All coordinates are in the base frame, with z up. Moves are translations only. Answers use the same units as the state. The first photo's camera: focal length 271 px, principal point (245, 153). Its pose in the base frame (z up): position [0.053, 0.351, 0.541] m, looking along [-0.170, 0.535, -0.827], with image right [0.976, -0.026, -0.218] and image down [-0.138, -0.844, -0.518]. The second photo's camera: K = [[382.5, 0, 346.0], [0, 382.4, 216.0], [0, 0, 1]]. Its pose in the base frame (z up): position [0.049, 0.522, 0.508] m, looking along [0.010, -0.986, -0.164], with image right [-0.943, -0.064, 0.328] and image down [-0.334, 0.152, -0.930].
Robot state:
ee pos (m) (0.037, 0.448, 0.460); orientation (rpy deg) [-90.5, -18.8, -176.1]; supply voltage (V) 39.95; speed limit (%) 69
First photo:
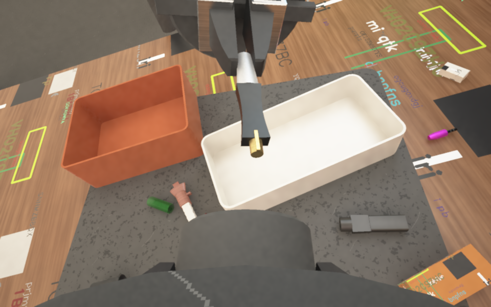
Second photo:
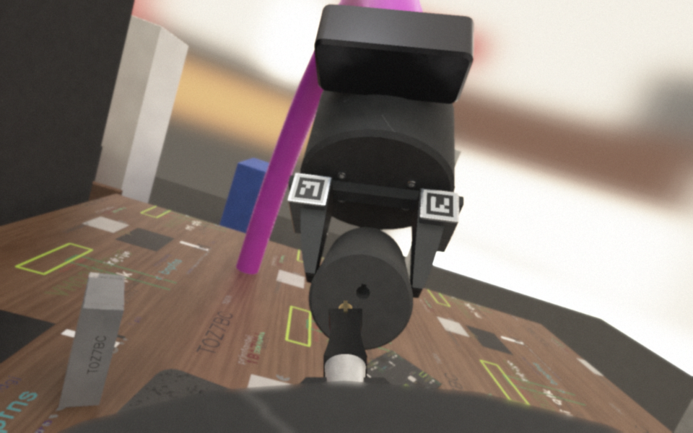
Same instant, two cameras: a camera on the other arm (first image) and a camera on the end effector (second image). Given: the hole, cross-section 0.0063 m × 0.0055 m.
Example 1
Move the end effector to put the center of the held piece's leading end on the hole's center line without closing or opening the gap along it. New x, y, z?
(0.032, 0.448, 0.458)
